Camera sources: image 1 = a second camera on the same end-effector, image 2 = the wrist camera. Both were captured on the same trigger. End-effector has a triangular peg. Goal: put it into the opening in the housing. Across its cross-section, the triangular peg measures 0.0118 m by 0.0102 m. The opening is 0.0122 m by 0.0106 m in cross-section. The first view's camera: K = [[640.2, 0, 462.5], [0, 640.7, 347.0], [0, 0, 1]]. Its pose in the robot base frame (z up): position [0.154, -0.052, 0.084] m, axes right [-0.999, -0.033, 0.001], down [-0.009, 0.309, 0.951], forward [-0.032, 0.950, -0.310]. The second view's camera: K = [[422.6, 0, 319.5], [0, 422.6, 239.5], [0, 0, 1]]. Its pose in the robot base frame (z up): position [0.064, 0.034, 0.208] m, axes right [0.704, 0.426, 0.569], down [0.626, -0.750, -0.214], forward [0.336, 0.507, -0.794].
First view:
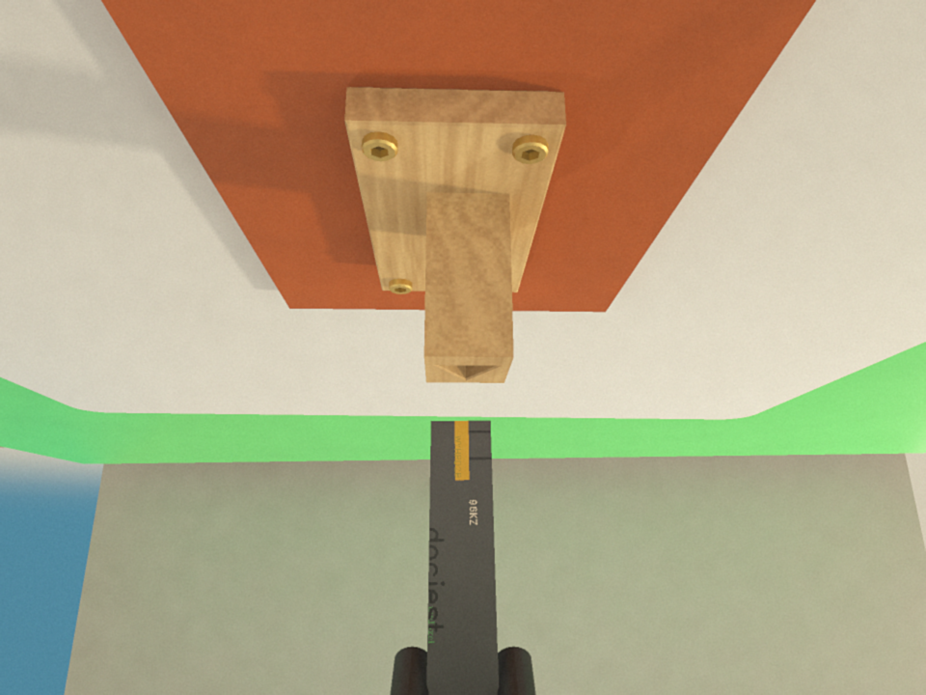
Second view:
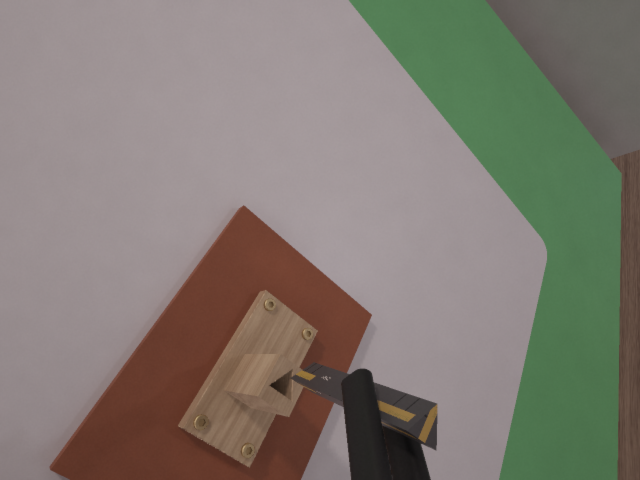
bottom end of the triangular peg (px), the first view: [460, 426]
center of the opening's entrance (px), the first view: [467, 370]
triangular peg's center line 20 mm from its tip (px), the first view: [461, 527]
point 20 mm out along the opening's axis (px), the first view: [467, 472]
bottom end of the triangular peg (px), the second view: [305, 377]
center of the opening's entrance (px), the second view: [284, 385]
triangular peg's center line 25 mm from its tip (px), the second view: [338, 391]
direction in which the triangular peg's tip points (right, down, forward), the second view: [-0.49, 0.09, 0.87]
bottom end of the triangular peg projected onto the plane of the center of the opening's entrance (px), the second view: [291, 376]
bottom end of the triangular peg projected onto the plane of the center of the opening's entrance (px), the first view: [460, 376]
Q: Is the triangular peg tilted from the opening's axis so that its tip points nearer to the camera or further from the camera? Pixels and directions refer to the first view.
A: further
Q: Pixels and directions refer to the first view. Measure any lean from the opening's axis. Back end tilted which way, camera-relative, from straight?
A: Toward the camera.
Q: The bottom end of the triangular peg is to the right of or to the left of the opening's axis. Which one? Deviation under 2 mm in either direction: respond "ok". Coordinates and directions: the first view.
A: ok
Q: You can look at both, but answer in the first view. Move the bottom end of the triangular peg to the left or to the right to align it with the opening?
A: right
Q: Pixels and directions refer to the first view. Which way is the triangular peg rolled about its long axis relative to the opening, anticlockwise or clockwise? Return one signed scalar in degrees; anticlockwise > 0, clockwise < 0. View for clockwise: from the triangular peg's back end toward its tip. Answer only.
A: 1.9
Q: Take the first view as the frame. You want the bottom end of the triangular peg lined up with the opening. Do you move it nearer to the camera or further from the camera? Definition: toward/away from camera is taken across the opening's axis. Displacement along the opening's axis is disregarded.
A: nearer
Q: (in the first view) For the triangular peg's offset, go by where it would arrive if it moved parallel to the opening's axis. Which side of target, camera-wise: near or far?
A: Far.
